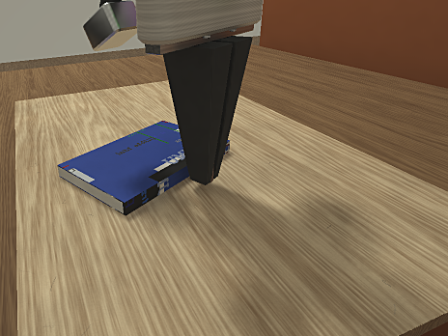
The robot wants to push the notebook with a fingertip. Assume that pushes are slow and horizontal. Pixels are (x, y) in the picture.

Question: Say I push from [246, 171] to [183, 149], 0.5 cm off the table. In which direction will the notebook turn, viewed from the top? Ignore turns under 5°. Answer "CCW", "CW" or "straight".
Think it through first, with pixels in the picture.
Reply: In the picture, it goes mostly left.
The center of mass is at [148, 157].
The push's line passes above the center of mass.
Pushing left, above the center of mass, turns it counterclockwise.
Answer: CCW
